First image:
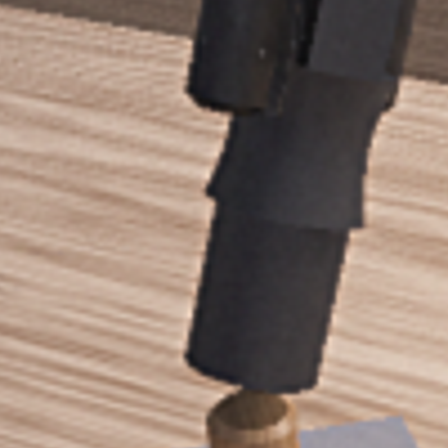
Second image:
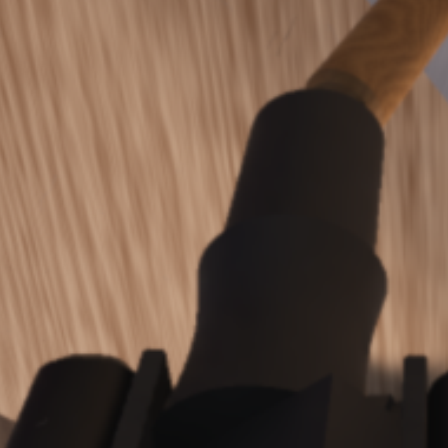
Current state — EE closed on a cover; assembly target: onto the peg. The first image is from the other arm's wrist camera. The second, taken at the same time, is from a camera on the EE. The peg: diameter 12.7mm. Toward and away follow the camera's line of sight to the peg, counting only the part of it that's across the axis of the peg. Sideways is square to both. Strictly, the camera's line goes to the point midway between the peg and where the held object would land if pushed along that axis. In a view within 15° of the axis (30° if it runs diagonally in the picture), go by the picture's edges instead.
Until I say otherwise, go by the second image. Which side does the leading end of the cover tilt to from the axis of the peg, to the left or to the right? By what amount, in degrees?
20° left
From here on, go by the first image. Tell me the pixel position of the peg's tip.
(251, 409)
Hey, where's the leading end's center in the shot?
(250, 371)
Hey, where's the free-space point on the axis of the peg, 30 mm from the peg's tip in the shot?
(243, 215)
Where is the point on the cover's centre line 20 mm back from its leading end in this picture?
(280, 229)
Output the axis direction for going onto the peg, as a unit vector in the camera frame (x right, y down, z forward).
[0.00, 0.86, 0.52]
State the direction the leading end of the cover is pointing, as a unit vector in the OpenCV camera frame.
[-0.21, 0.95, 0.22]
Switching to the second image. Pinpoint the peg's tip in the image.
(339, 111)
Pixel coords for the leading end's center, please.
(318, 138)
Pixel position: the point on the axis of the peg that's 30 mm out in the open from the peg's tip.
(217, 267)
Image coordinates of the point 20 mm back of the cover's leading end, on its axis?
(296, 261)
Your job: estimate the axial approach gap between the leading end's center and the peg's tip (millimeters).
6
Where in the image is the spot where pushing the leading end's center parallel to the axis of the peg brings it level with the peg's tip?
(339, 111)
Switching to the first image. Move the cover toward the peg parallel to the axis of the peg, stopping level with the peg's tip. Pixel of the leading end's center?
(252, 409)
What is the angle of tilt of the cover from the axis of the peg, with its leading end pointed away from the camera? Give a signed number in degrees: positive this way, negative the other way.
-17
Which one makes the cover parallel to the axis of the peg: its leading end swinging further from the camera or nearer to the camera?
further
